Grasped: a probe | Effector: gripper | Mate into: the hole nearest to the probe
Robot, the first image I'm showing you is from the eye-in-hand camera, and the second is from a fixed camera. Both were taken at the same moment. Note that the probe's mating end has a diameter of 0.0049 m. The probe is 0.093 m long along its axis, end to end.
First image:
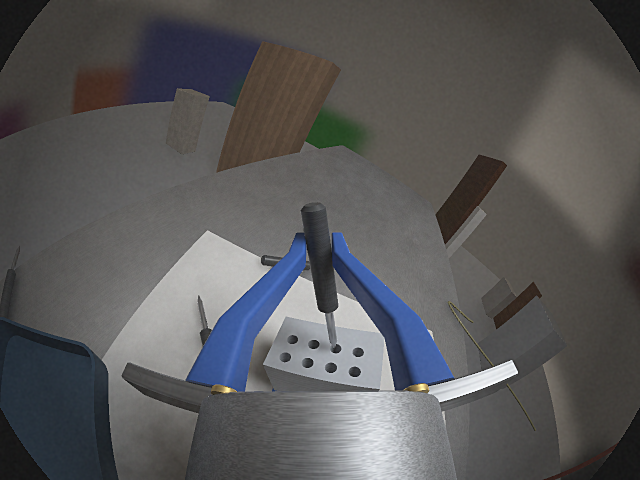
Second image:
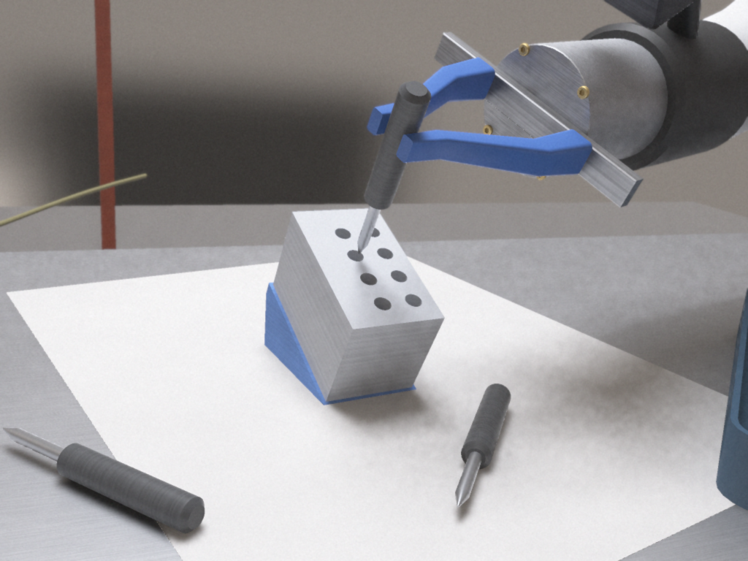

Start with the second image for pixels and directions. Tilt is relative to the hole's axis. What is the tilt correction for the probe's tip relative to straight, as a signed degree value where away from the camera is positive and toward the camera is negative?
-12°
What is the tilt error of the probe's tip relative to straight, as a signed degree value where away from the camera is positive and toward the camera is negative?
+12°
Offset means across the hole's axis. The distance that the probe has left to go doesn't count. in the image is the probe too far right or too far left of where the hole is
too far right
